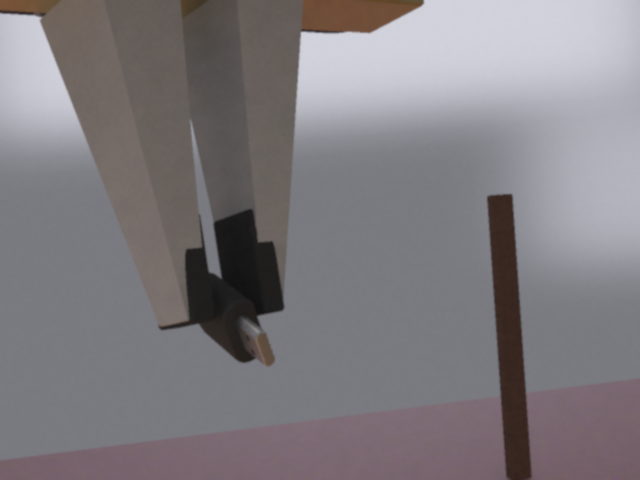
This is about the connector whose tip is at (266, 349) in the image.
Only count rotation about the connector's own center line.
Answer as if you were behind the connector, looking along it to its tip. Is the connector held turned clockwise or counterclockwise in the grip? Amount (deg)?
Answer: clockwise, 29°
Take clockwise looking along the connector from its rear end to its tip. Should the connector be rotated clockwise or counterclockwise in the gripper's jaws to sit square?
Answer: counterclockwise
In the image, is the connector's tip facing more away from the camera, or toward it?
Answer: toward
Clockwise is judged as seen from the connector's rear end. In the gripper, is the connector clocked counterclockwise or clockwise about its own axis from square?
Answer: clockwise
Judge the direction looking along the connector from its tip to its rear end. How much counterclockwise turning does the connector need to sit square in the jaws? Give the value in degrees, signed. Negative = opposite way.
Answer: -29
